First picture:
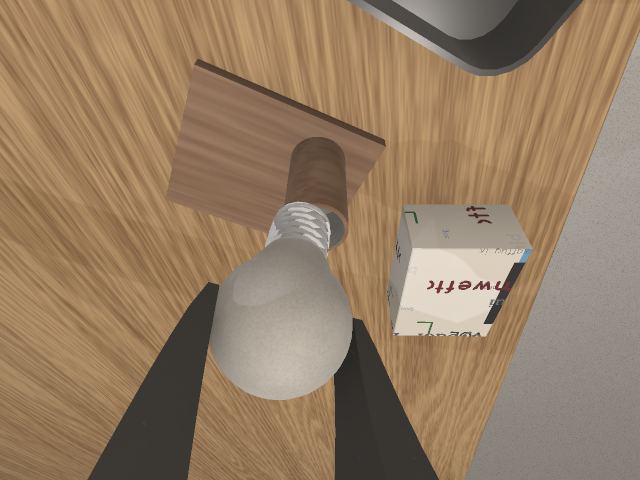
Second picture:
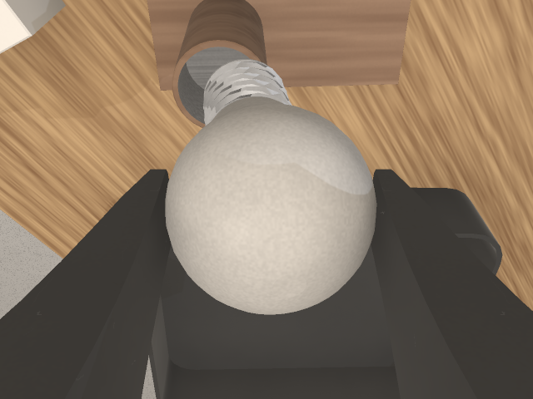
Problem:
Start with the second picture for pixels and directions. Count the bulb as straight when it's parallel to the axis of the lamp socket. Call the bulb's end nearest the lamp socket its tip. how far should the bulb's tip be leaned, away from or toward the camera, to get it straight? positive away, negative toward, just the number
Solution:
+3.0°

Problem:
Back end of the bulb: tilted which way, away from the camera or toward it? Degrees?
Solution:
Away from the camera, 3.0°

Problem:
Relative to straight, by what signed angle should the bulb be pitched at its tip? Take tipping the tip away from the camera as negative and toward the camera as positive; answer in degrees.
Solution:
-3.0°

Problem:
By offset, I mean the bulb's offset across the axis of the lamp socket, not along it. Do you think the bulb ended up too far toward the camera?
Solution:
No

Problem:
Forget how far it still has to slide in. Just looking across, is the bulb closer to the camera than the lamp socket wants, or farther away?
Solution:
farther away

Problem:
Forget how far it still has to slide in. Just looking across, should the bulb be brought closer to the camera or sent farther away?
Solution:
closer

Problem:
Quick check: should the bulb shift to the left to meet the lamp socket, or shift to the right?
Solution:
It should shift to the left.

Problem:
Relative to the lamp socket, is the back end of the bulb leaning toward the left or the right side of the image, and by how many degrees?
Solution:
Toward the right side, 6.3 degrees

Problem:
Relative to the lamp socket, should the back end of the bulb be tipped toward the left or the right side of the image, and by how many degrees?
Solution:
Toward the left side, 6.3 degrees

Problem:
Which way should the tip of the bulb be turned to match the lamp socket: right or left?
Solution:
Right
